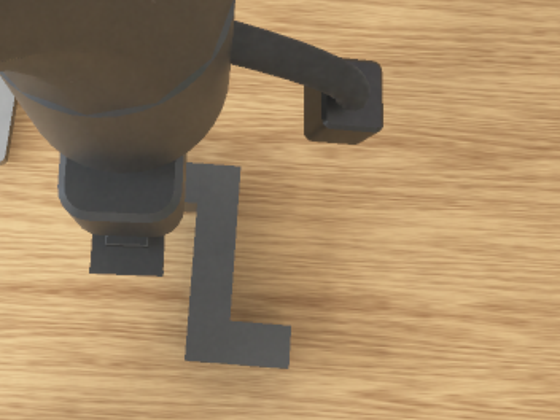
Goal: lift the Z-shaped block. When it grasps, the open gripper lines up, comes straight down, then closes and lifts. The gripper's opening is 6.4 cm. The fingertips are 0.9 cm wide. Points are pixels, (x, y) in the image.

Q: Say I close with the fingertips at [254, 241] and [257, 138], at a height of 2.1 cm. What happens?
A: The fingers miss it, and close on air.
